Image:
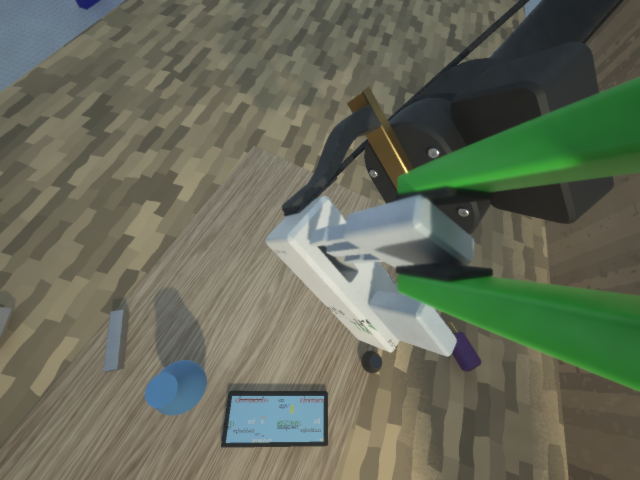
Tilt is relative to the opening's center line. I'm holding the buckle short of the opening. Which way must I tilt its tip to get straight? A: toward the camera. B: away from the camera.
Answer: B

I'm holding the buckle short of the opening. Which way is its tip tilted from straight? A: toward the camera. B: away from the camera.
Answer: A

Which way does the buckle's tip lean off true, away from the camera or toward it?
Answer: Toward

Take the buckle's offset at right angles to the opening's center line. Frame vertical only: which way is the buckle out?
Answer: Toward the top

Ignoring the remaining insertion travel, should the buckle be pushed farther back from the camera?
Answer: Yes.

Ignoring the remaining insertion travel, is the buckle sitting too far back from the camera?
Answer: No.

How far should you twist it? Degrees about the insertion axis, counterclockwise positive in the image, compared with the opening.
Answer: -21.9

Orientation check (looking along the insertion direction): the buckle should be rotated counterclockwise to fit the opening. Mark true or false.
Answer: False

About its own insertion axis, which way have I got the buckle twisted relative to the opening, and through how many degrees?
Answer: Counterclockwise, through 21.9 degrees.

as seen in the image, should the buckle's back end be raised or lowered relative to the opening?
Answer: it should be lowered.

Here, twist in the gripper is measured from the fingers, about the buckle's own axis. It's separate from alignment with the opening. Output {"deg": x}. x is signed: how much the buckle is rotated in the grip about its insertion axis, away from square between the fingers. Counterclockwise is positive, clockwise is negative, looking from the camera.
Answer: {"deg": -24.5}

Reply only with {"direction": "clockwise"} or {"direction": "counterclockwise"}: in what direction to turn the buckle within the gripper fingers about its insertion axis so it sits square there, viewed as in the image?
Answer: {"direction": "counterclockwise"}
